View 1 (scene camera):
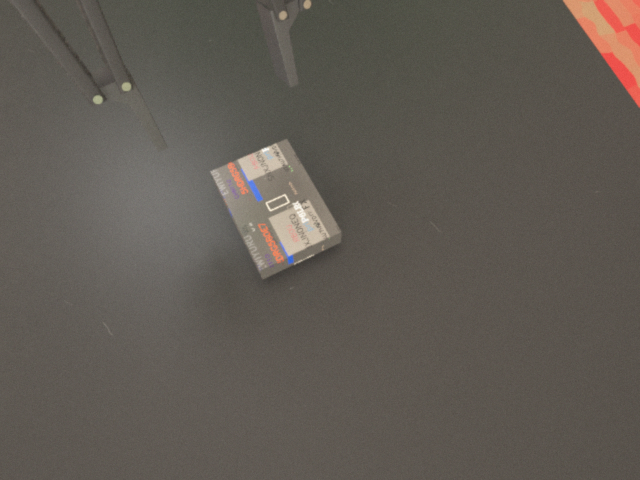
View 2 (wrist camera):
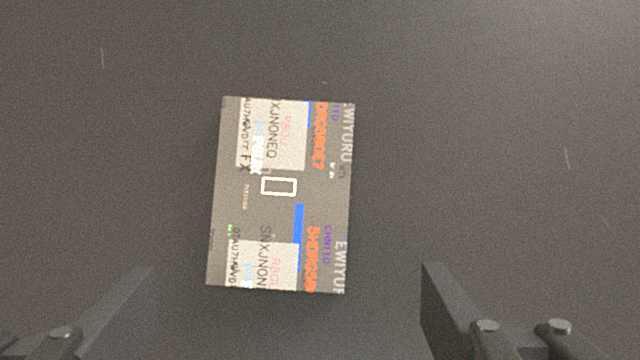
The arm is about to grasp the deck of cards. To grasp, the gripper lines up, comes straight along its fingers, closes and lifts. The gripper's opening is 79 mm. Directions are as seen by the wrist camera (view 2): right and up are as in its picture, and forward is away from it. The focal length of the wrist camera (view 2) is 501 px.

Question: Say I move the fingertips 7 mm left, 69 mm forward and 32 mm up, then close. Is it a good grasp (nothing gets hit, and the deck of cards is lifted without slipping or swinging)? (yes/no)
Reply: yes
